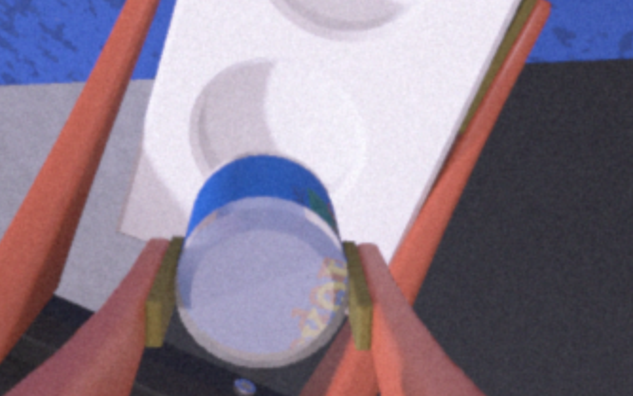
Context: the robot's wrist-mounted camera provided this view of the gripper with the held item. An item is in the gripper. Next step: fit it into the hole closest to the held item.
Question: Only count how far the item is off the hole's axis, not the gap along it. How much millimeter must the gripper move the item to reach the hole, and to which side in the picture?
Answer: 2.1 mm to the left
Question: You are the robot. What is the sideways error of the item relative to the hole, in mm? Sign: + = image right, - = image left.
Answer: +2.1 mm
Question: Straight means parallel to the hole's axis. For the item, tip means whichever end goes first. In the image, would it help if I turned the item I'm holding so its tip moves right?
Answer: Yes
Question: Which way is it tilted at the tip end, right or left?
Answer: left
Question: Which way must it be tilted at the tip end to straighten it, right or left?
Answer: right
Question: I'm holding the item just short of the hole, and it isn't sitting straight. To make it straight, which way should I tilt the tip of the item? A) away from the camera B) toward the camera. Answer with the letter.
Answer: B
